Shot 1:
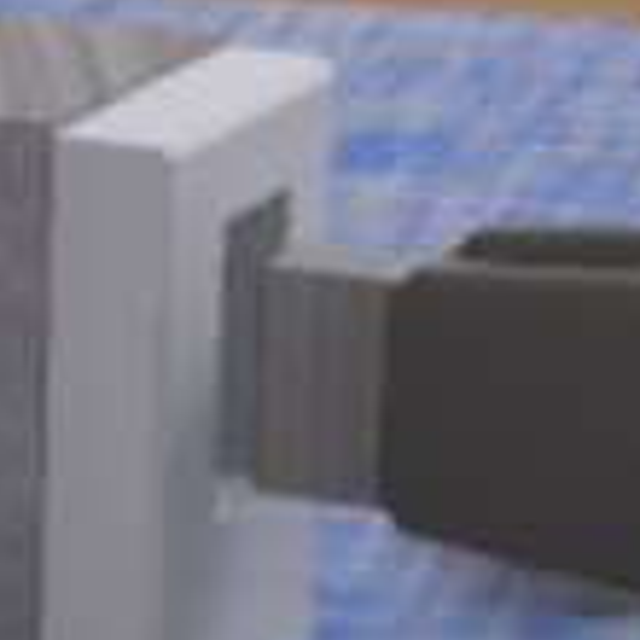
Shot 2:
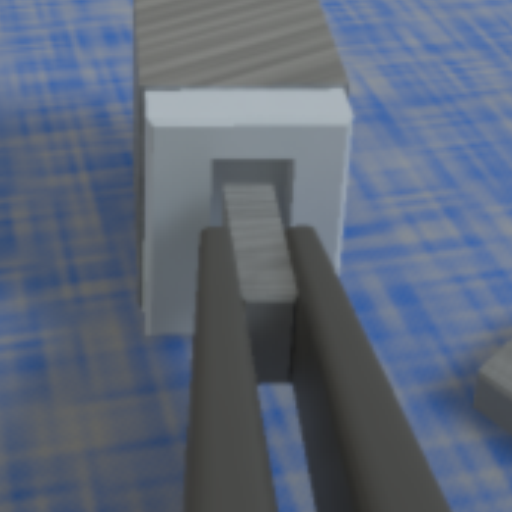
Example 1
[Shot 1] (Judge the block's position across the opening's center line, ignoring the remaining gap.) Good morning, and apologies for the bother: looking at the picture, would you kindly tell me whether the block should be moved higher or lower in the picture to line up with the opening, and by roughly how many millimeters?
Higher, by 0.6 mm
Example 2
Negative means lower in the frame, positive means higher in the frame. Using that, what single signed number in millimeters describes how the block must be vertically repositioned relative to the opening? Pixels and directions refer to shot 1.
+0.6 mm
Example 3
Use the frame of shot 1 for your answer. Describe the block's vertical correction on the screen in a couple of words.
Move it up
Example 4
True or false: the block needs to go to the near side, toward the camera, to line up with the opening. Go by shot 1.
False
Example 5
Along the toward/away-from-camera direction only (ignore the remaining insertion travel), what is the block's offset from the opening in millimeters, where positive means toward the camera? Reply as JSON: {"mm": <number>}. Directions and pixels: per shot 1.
{"mm": 0.9}
